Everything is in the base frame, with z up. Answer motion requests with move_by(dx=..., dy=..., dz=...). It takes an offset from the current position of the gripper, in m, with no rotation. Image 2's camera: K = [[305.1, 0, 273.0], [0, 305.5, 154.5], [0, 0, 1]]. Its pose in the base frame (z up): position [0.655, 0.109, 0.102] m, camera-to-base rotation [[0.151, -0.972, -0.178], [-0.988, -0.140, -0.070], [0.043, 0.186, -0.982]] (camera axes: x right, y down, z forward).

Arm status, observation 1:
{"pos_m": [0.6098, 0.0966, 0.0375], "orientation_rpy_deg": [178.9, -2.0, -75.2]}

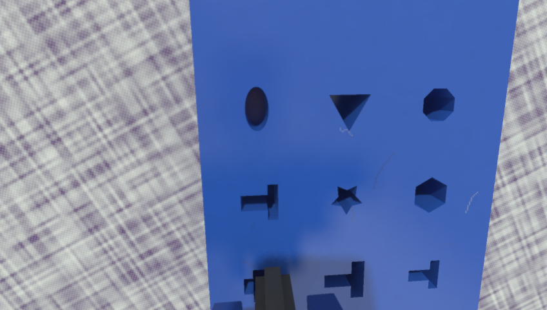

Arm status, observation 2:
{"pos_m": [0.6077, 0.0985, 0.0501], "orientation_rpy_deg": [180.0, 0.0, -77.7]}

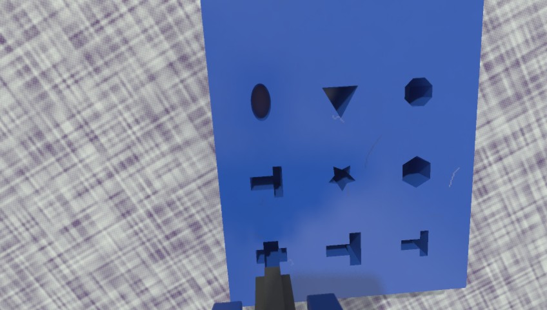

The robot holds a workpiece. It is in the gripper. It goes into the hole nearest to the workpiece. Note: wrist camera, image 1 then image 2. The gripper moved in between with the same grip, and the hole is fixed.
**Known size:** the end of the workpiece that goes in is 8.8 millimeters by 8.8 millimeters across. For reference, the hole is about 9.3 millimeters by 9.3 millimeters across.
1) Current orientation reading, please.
[180.0, 0.0, -77.7]
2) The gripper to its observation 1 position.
move_by(dx=0.0021, dy=-0.0019, dz=-0.0126)
